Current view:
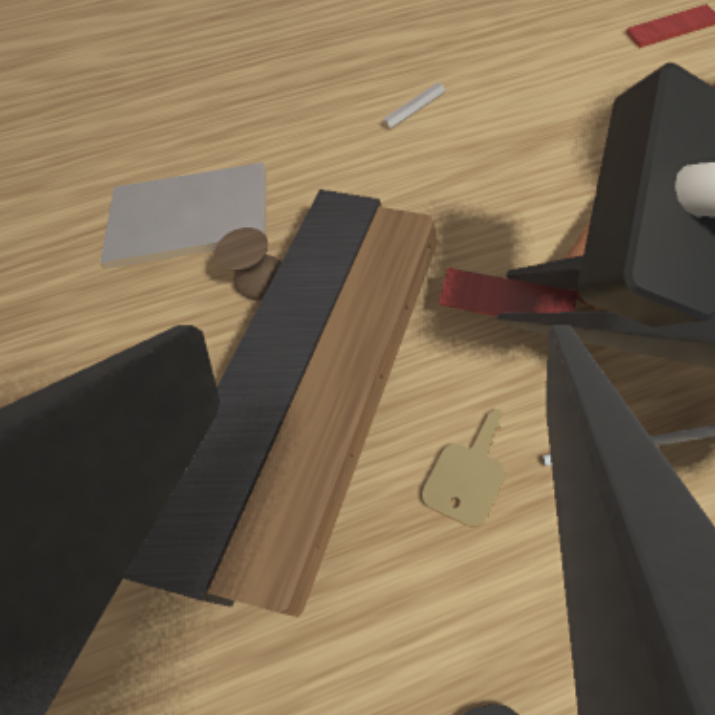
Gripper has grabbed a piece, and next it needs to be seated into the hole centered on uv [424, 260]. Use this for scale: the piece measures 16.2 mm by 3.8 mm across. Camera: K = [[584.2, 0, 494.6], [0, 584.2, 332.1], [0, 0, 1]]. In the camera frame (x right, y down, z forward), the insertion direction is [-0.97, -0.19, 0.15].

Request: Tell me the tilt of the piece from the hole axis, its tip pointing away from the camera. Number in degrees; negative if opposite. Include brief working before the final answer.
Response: If it were straight, the piece would be seen about 76° from end-on
It's seen about 78° from end-on
Its tail end leans 78 - 76 = 2° further from the camera, so its tip points nearer to the camera
=> -2
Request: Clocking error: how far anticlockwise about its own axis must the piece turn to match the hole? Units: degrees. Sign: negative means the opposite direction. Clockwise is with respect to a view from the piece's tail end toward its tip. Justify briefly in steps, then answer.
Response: Across its tip, its midline runs from [439, 304] to [448, 268]
Matched to the hole, that would run from [438, 301] to [448, 271]
So it's rolled about 18° anticlockwise
=> -18
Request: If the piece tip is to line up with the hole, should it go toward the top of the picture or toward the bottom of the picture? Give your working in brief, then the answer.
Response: Tip at [443, 286], hole at [424, 260]
Gap along the axis ≈ 12.7 mm
Pushed straight in, it lands at [415, 281]
Its miss has a component of 21.7 px toward the bottom of the picture
Scale that way ≈ 2.28 px/mm
Offset = 21.7 / 2.28 = 9.5 mm
=> up
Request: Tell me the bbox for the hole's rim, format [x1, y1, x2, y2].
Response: [418, 243, 430, 278]
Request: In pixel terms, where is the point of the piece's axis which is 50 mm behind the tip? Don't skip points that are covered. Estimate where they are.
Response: [558, 308]
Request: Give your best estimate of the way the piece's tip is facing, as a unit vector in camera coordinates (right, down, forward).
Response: [-0.97, -0.19, 0.11]
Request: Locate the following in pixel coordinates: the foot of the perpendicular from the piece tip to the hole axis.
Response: [451, 265]
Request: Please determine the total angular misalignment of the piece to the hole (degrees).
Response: 2 degrees
